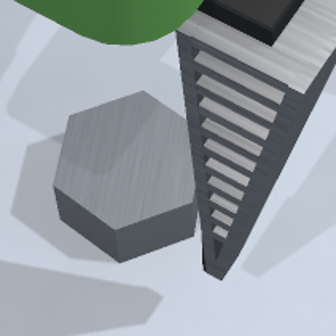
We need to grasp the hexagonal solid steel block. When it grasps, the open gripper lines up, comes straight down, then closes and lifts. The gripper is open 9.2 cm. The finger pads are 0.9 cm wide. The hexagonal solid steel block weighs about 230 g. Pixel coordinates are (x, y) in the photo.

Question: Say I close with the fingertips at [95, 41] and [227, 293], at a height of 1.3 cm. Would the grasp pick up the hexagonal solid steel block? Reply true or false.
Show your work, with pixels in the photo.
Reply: Way in: clear.
The fingers overlap it by 0.9 cm from their tips.
Width at the pads: 3.9 cm
Once gripped, the pads press on it head-on.
Weight: about 230 g
Center of mass: [131, 176], 0.9 cm horizontally from the middle of where it's gripped
The pads can hold that.
Answer: true
